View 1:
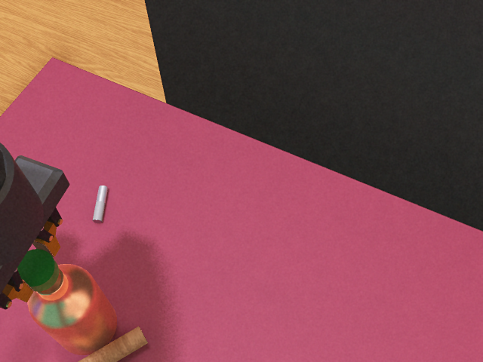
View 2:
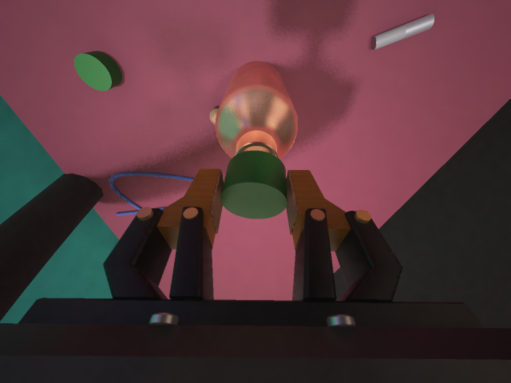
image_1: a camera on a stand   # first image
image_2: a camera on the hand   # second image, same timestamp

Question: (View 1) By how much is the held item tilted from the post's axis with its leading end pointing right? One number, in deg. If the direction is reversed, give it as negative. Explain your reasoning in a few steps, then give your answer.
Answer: Leading end at [40, 273]
10 mm back along its center line: [37, 270]
If it were straight, that would be at [36, 268]
The difference has a component of 1.6 px right
At about 1.25 px/mm, that's 1.6 / 1.25 = 1.3 mm
Its back end leans asin(1.3 / 10) = 7° that way, so its leading end points left
Answer: -7

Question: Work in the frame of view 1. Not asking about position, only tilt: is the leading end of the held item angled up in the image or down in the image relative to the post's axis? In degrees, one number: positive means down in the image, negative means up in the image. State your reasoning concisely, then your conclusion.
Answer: Leading end at [40, 273]
10 mm back along its center line: [37, 270]
If it were straight, that would be at [36, 268]
The difference has a component of 1.5 px down in the image
At about 1.2 px/mm, that's 1.5 / 1.2 = 1.2 mm
Its back end leans asin(1.2 / 10) = 7° that way, so its leading end points up in the image
Answer: -7

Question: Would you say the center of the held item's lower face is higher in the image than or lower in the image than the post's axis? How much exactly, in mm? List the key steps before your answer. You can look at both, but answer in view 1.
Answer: Leading end at [40, 273], post at [48, 280]
Gap along the axis ≈ 13.7 mm
Pushed straight on, it lands at [45, 279]
Its miss has a component of 1.2 px up in the image
Scale that way ≈ 1.16 px/mm
Offset = 1.2 / 1.16 = 1.0 mm
Answer: Higher, 1.0 mm

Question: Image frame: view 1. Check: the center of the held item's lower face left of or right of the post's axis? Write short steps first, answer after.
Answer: Leading end at [40, 273], post at [48, 280]
Gap along the axis ≈ 13.7 mm
Pushed straight on, it lands at [45, 279]
Its miss has a component of 3.2 px left
Scale that way ≈ 1.19 px/mm
Offset = 3.2 / 1.19 = 2.7 mm
Answer: Left
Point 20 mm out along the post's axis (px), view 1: [40, 271]
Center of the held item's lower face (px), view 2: [256, 172]
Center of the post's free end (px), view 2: [256, 162]
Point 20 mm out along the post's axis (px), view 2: [256, 184]
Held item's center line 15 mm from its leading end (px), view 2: [254, 196]
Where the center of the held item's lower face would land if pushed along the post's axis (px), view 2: [256, 157]
